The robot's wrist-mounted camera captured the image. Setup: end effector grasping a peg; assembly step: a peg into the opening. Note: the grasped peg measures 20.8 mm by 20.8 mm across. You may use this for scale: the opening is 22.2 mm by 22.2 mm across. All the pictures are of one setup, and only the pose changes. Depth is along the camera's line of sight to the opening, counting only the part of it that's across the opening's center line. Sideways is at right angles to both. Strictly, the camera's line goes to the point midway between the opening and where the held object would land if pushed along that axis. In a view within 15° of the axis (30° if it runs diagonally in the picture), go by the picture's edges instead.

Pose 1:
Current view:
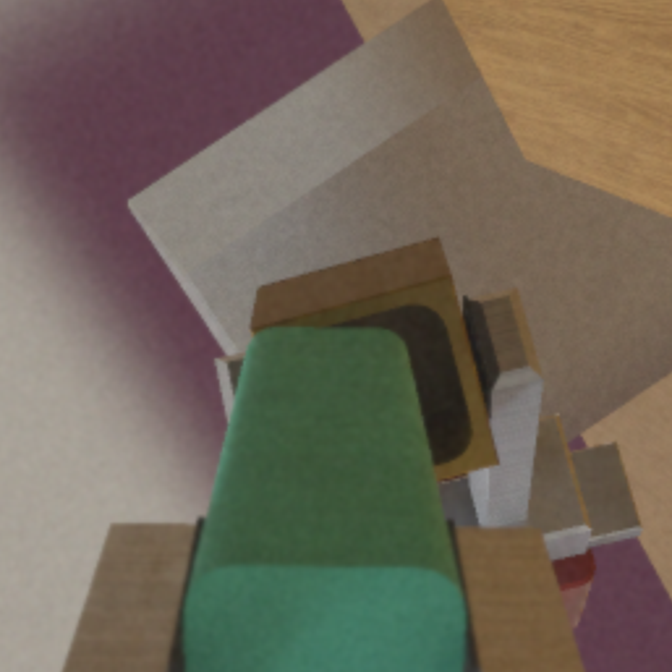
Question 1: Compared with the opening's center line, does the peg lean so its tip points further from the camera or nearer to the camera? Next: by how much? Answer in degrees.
3° further
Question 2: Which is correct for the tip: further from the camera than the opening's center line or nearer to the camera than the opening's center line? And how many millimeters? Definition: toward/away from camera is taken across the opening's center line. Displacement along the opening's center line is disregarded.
0 mm
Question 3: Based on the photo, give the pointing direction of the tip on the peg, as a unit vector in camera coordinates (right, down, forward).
[0.01, -0.29, 0.96]
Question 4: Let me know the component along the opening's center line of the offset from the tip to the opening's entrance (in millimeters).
1

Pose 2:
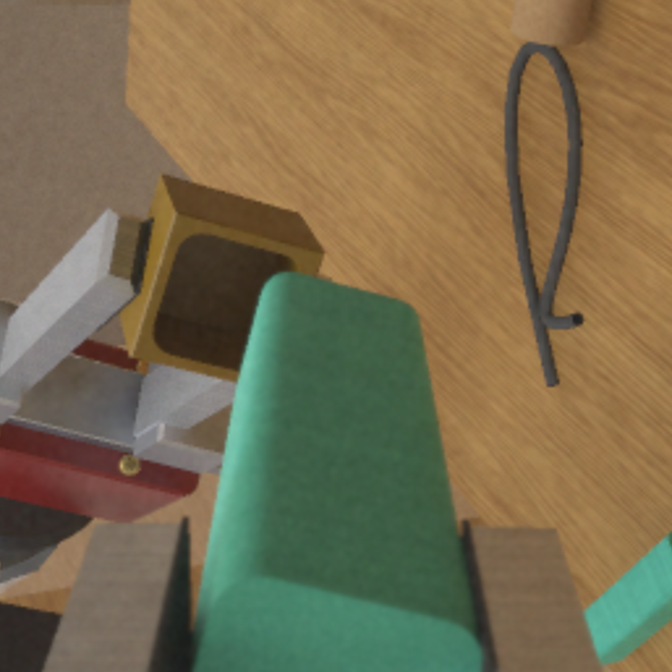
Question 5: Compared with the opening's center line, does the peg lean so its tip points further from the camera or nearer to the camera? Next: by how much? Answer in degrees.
8° further
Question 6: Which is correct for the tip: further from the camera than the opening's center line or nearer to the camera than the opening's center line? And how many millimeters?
12 mm nearer
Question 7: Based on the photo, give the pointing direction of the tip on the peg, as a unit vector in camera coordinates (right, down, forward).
[0.01, -0.38, 0.93]
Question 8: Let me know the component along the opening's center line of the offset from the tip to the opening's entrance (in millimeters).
63

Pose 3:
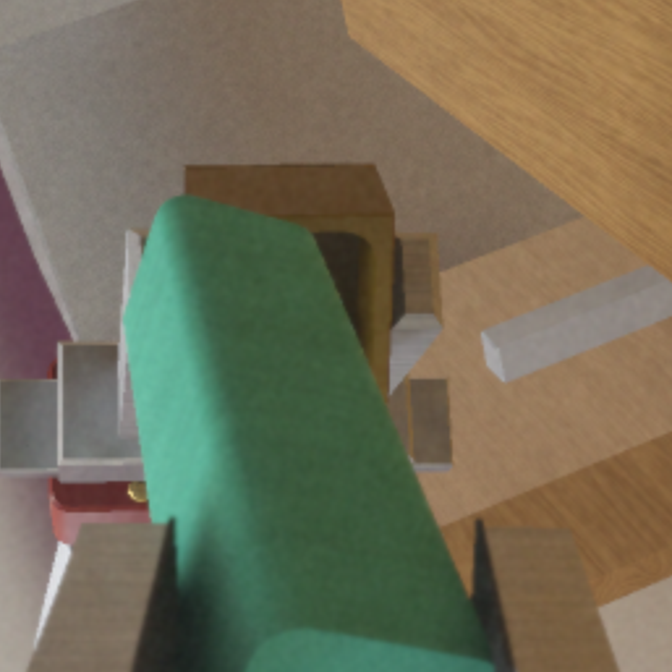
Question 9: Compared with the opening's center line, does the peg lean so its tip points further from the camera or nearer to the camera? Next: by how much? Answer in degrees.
5° nearer
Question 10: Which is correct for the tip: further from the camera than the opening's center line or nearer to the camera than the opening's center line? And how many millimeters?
7 mm nearer
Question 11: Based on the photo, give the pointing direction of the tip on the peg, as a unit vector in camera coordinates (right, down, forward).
[-0.17, -0.52, 0.84]
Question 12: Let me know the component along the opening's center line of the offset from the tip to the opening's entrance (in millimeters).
6

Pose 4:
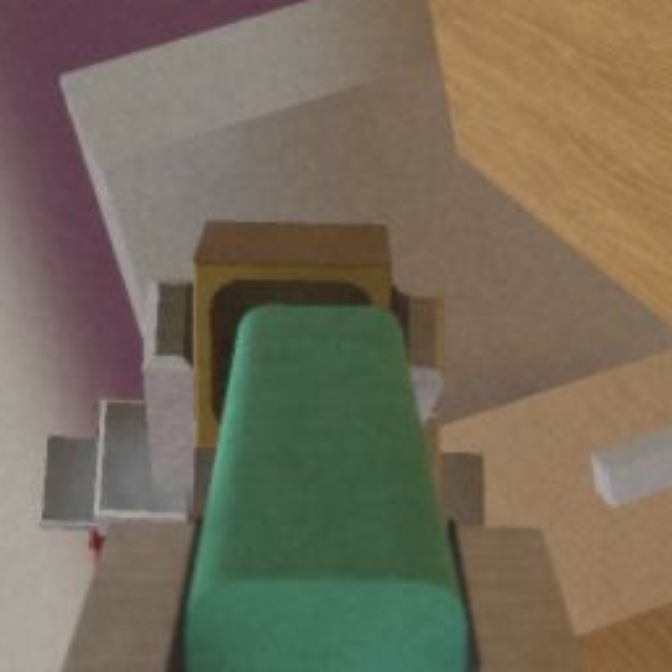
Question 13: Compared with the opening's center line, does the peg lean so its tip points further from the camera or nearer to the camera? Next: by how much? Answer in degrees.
3° further
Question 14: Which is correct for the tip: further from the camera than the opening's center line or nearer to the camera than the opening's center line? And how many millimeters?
1 mm nearer
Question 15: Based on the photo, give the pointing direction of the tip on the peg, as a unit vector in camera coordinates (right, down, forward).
[0.00, -0.33, 0.94]
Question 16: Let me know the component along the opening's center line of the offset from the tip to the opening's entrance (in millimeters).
12

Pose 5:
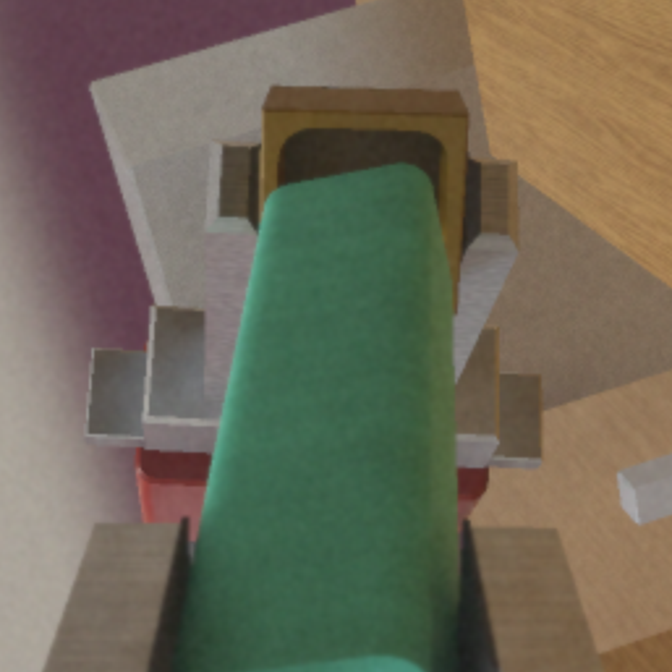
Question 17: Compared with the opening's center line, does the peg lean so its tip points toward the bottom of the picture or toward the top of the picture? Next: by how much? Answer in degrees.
15° up
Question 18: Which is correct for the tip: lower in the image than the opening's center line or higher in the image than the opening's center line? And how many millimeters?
2 mm lower
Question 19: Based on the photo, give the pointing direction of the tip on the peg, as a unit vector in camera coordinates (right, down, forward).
[0.06, -0.58, 0.81]
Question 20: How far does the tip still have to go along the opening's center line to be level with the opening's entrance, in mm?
Hard to tell when looking along the axis: roughly 5 to 26 mm. A look from the side would settle it.

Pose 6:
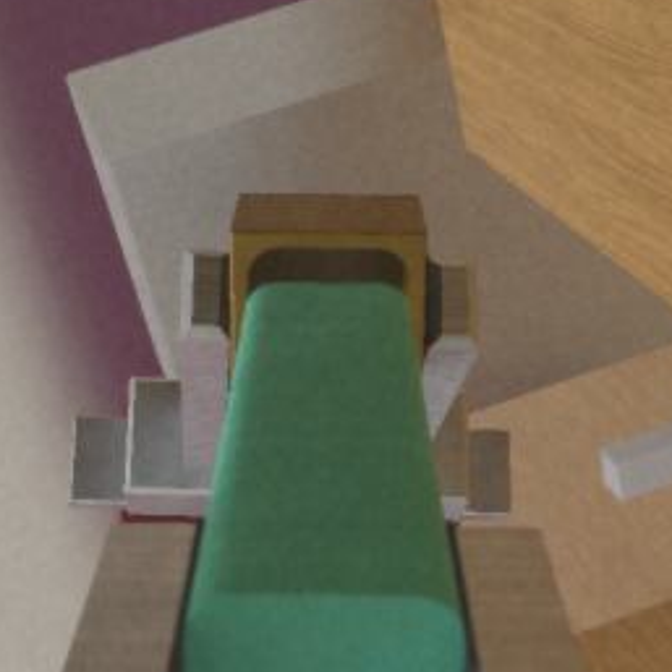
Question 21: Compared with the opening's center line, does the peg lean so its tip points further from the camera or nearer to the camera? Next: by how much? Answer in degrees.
0°
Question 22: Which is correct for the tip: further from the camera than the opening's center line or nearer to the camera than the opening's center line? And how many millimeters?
0 mm
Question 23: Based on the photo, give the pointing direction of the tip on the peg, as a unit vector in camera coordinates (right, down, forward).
[0.01, -0.38, 0.93]
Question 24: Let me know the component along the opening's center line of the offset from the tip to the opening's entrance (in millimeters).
15
